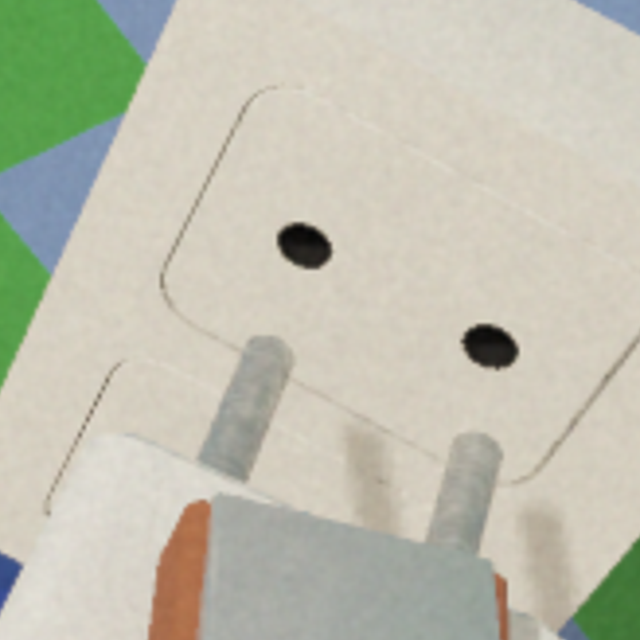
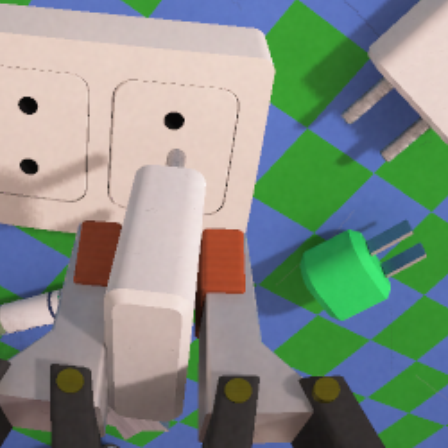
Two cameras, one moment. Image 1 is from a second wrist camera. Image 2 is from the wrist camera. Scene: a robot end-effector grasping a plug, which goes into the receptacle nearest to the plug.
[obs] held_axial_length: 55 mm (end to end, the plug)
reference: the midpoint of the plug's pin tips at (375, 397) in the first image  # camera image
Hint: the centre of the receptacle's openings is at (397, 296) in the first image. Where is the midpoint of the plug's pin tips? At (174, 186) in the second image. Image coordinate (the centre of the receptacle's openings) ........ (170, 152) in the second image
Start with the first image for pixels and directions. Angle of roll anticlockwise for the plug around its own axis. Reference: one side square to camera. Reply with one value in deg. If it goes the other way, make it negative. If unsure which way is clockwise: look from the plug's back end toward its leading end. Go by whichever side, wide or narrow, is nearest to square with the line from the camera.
-8.0
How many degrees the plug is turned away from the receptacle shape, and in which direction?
2.0° counterclockwise
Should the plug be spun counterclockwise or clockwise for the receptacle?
Clockwise
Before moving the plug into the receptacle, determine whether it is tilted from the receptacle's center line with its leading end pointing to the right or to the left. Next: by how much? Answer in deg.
left, 2.5°
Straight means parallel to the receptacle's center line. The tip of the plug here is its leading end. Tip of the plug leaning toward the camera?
Yes
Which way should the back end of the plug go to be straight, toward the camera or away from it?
Toward the camera, by 4.5°.
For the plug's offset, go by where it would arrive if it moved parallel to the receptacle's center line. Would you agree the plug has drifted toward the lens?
Yes
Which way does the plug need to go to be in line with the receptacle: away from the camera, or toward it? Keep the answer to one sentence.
It needs to go away from the camera.
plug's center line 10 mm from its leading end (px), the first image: (343, 492)
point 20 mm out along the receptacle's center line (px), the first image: (331, 454)
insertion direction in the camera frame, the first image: [0.27, -0.48, 0.83]
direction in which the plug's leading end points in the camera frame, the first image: [0.25, -0.56, 0.79]
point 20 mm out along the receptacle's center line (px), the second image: (168, 196)
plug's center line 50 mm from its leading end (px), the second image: (149, 347)
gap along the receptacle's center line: 13.6 mm
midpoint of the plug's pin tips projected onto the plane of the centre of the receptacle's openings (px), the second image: (175, 157)
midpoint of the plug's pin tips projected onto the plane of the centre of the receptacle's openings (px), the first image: (417, 293)
